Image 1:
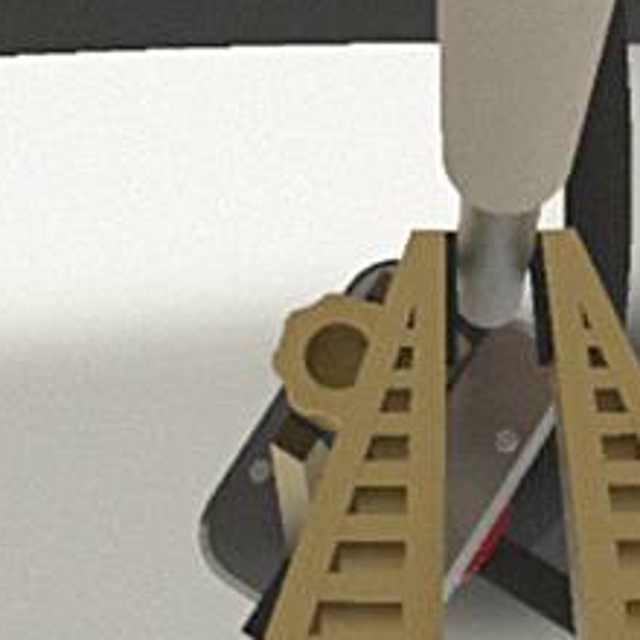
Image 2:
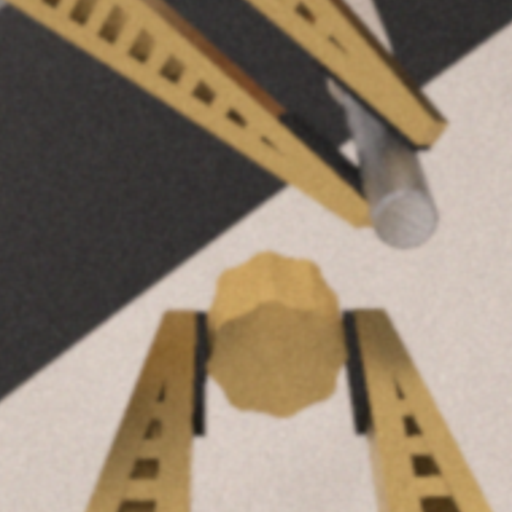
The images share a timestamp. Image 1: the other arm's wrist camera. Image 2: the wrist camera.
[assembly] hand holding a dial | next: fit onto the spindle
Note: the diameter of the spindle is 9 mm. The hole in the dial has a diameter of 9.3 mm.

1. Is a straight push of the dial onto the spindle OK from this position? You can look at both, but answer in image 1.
No. Shift the dial 20 mm to the right and 8 mm toward the top of the picture. Then push it straight on.
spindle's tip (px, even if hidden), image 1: (488, 297)
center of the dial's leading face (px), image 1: (338, 356)
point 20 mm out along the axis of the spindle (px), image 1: (484, 329)
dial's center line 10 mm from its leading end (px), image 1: (344, 370)
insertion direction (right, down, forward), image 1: [0.00, -0.25, -0.97]
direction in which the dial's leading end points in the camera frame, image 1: [0.00, -0.25, -0.97]
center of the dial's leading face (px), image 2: (273, 307)
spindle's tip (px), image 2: (406, 221)
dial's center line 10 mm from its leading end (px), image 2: (275, 346)
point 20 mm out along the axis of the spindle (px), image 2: (427, 297)
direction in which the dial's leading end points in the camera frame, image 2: [0.02, -0.56, 0.83]
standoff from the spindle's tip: 0 mm
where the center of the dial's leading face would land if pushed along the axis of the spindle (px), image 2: (273, 306)
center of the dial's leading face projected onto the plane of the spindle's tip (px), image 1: (337, 356)
